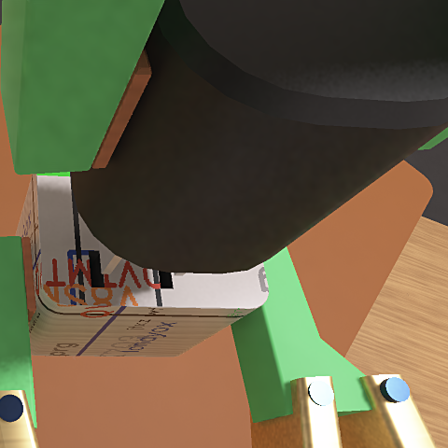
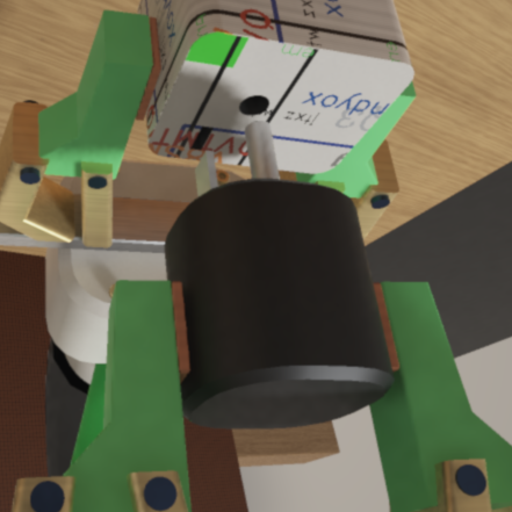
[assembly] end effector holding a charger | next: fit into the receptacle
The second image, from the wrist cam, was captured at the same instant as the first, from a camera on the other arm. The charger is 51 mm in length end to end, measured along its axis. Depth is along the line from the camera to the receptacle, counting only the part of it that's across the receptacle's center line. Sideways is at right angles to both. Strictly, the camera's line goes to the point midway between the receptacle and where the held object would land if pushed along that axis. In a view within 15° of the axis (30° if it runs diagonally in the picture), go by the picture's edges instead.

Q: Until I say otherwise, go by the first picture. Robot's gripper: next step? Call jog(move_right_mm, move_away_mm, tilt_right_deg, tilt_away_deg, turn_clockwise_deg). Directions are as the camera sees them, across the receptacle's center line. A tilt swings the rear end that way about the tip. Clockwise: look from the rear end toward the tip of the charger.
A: jog(0.0, 0.1, 0, 0, 0)
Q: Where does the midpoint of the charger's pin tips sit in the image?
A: (136, 232)
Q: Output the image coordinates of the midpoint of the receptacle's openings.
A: (127, 244)
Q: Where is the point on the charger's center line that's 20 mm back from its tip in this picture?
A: (182, 168)
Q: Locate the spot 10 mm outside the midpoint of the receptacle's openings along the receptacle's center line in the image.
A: (146, 218)
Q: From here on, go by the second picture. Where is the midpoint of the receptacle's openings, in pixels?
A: (241, 125)
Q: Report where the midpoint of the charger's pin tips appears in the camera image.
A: (244, 146)
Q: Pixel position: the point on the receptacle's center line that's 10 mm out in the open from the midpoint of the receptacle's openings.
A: (248, 169)
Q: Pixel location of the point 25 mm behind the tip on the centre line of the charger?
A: (262, 263)
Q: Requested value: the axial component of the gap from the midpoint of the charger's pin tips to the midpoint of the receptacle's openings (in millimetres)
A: 4.9
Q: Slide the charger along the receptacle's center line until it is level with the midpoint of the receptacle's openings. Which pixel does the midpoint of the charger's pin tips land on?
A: (241, 126)
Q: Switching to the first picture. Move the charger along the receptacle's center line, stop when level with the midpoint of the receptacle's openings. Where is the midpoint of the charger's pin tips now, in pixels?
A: (127, 244)
